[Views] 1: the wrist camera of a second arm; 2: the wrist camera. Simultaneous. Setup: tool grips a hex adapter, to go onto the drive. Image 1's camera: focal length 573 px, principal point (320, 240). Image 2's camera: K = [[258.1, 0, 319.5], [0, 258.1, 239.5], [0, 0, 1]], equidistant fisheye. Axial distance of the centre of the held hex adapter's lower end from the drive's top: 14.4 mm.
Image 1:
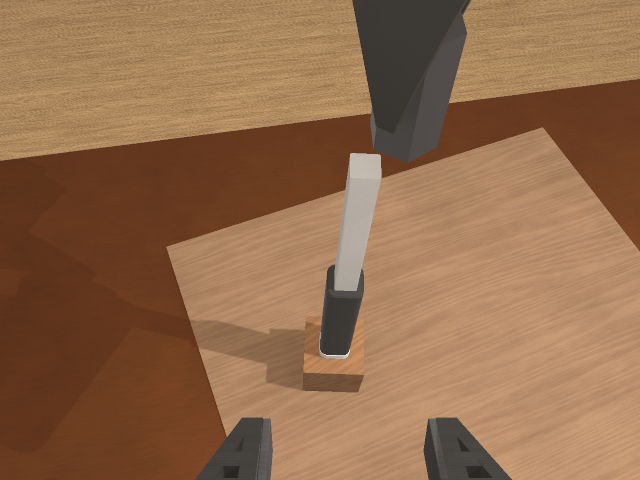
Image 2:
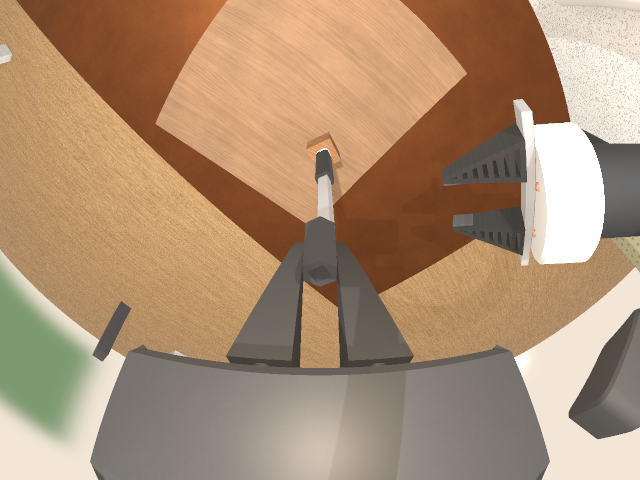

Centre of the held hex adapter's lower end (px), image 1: (402, 135)
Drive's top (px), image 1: (365, 165)
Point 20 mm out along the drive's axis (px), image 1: (373, 120)
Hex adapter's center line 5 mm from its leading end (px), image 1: (405, 123)
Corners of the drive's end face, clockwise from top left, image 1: (350, 152), (380, 154), (381, 179), (350, 177)
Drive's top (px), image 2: (326, 226)
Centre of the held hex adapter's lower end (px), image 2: (320, 229)
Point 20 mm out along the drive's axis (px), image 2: (326, 244)
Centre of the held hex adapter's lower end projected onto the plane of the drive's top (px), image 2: (320, 216)
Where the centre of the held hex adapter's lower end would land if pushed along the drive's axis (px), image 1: (395, 166)
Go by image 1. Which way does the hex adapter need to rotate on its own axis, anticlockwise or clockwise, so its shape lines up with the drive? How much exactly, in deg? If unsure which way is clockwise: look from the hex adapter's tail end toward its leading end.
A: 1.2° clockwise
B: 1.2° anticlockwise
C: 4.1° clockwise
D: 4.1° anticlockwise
C
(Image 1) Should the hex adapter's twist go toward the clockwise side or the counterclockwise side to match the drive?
clockwise
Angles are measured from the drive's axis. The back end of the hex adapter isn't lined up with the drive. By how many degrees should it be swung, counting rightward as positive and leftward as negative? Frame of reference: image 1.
+2.3°
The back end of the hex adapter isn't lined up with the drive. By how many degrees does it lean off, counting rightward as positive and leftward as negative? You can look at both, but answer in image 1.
-2.3°
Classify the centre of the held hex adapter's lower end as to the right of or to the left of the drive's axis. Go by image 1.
Right
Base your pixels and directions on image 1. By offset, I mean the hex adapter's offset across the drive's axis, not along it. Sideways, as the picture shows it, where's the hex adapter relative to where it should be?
Too far right
